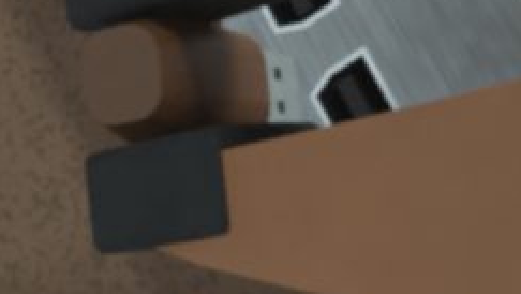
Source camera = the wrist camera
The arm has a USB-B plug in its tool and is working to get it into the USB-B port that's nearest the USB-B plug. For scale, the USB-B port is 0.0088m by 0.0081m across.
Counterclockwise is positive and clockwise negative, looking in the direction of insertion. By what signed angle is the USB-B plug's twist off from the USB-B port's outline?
-22°

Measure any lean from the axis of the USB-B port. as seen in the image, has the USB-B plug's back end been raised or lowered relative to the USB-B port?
it's been raised.

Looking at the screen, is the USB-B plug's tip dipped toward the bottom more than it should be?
Yes

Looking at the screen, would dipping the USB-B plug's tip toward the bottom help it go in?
No

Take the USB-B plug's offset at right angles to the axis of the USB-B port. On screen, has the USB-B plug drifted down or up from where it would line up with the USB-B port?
Down
